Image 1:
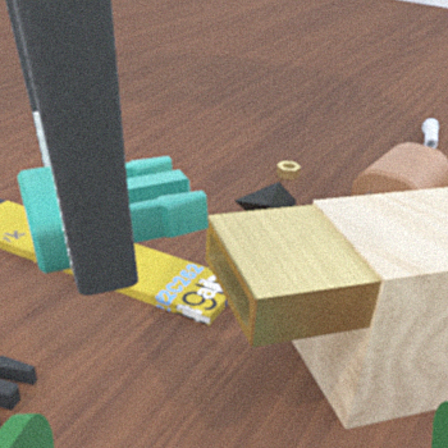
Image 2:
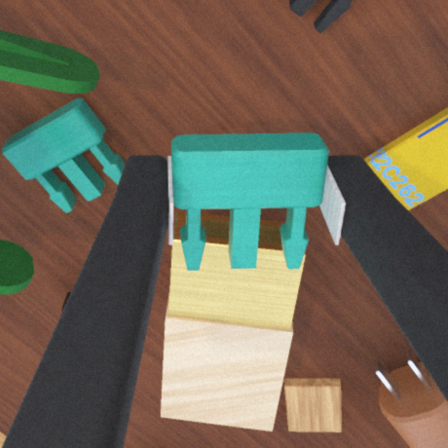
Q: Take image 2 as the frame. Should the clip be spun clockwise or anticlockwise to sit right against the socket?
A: clockwise
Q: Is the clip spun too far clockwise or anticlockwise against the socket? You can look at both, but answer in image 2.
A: anticlockwise
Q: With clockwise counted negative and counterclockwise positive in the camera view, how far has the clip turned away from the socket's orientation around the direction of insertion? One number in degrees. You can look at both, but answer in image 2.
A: +7°
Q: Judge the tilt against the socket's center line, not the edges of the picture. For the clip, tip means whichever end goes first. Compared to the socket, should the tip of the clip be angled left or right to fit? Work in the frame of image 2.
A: Left.
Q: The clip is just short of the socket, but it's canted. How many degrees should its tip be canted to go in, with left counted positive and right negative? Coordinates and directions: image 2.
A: +3°
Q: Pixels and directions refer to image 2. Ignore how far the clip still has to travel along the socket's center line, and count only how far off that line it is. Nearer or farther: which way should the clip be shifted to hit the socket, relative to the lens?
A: Farther
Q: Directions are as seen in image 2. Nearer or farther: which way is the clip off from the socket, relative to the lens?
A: Nearer
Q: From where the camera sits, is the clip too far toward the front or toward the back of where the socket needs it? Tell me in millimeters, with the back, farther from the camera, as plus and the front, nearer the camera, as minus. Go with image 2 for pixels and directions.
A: -23.9 mm
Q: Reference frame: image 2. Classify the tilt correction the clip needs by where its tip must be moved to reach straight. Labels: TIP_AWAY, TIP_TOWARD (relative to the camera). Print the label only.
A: TIP_AWAY
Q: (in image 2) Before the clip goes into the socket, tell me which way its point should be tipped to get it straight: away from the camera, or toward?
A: Away
